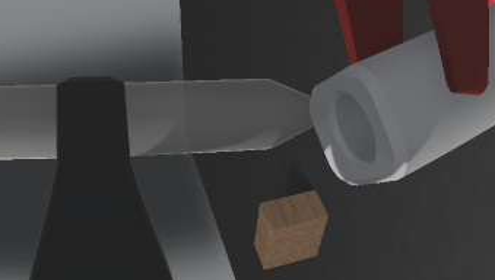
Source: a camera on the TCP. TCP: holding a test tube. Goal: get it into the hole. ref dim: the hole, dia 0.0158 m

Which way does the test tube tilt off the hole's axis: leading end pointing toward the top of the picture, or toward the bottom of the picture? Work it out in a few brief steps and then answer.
Leading end at (325, 110)
50 mm back along its center line: (96, 120)
If it were straight, that would be at (111, 196)
The difference has a component of 76.3 px toward the top of the picture
At about 4.9 px/mm, that's 76.3 / 4.9 = 15.6 mm
Its back end leans asin(15.6 / 50) = 18° that way, so its leading end points toward the bottom of the picture
Final answer: Down
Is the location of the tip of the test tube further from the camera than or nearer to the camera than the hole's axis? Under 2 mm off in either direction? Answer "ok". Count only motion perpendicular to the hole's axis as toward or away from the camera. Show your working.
Leading end at (325, 110), hole at (351, 130)
Gap along the axis ≈ 2.7 mm
Pushed straight in, it lands at (334, 106)
Its miss has a component of 6.0 px further from the camera
Scale that way ≈ 2.04 px/mm
Offset = 6.0 / 2.04 = 2.9 mm
Final answer: Further
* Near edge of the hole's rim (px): (367, 124)
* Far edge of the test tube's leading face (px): (321, 112)
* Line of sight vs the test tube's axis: 65 deg
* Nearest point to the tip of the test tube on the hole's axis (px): (341, 135)
